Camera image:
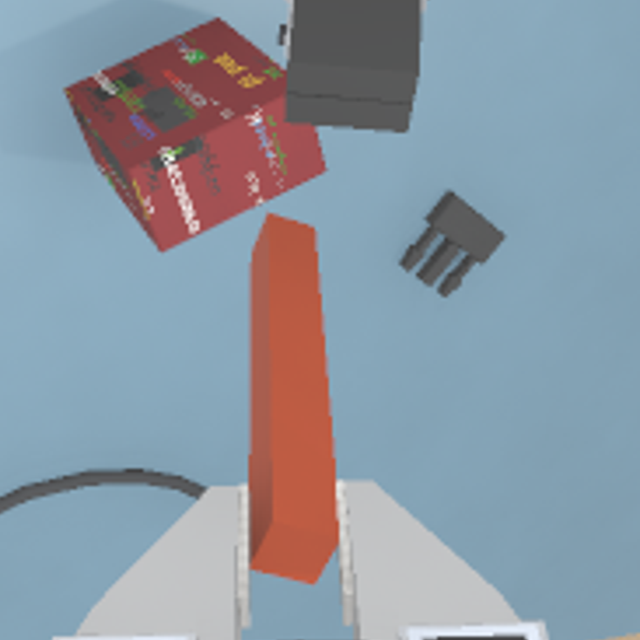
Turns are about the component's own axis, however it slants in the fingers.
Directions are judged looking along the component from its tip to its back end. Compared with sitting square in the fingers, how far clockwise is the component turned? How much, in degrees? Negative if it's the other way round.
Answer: -22.4
